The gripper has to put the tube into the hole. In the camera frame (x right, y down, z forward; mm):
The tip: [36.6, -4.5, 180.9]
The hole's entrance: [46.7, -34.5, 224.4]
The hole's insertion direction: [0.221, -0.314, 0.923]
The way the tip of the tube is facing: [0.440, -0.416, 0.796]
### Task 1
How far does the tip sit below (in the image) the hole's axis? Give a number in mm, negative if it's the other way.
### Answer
14.4
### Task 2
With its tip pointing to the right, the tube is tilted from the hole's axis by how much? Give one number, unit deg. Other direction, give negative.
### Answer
13
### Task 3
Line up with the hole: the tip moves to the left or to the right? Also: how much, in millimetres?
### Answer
1.5 mm left
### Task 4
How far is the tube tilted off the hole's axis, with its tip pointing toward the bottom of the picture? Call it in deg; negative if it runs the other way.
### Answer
-8
